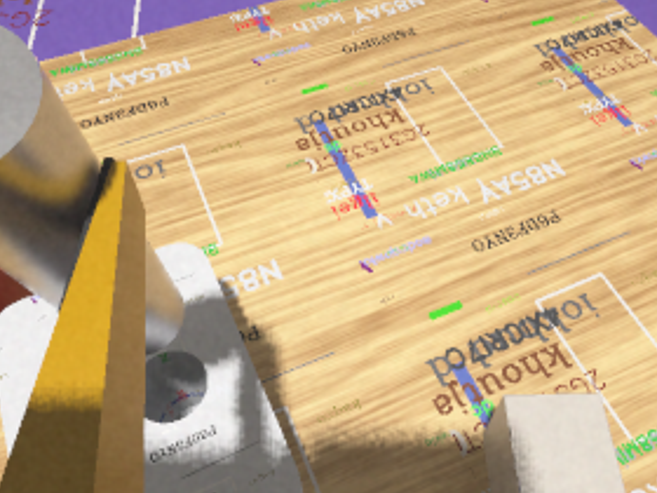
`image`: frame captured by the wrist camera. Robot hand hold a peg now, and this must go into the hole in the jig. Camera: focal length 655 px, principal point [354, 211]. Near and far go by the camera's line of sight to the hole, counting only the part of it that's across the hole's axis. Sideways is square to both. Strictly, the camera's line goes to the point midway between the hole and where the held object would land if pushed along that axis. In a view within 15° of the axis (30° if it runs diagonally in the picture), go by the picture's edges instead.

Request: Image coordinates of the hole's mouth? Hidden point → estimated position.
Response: [169, 385]

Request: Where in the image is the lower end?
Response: [141, 313]

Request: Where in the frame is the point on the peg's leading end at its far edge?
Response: [120, 278]

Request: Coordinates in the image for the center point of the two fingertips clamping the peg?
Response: [43, 182]

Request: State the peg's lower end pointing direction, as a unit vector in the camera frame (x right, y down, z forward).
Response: [-0.08, 0.38, 0.92]

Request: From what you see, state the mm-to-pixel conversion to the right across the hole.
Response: 3.3

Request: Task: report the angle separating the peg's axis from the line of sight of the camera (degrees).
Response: 19

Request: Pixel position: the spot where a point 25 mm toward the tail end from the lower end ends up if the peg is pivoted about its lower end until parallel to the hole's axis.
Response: [115, 266]

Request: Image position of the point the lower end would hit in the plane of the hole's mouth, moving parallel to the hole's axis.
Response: [171, 370]

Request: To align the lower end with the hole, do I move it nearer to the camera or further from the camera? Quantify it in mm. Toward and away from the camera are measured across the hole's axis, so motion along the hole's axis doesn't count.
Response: 4.4 mm nearer

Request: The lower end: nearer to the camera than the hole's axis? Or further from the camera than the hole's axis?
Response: Further

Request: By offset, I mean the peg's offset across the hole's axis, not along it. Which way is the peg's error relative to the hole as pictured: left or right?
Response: Right

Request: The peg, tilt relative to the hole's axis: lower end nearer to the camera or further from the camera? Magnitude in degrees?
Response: 14° further

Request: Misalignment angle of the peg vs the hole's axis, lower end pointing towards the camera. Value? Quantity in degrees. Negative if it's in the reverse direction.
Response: -14

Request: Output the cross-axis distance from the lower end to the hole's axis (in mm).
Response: 5.2
